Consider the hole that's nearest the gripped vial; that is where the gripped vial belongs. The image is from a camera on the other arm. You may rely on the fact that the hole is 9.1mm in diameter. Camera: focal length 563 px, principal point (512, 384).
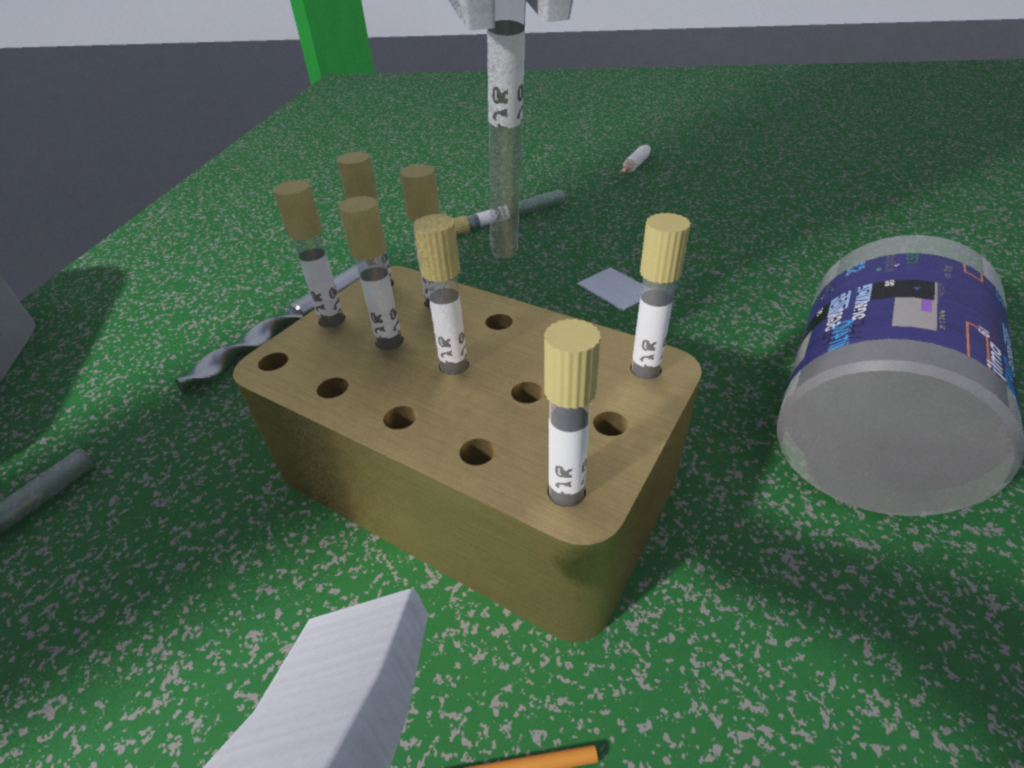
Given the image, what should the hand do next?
Swing the gripped vial's top 3 degrees left and 11 degrees farther from the camera, pivoting on its leading end. Move the gripped vial 3 mm left and 2 mm closer to the camera. Then slide it straight in.
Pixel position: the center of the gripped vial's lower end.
(504, 250)
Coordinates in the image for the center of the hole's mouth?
(498, 321)
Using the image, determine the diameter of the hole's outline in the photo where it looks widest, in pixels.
28 px
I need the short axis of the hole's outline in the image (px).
16 px
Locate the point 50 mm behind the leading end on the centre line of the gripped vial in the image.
(505, 78)
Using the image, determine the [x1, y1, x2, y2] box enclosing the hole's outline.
[485, 313, 512, 329]
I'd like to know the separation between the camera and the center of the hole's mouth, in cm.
18.6 cm
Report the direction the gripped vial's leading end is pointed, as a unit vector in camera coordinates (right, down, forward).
[-0.02, 0.60, 0.80]
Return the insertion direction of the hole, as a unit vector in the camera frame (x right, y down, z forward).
[0.04, 0.75, 0.66]
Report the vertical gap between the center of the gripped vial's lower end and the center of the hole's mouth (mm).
25 mm
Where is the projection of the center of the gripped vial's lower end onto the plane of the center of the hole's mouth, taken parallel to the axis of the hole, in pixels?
(508, 317)
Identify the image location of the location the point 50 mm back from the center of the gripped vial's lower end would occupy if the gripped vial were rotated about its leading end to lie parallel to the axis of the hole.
(493, 64)
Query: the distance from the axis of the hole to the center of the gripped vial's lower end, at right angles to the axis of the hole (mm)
4 mm
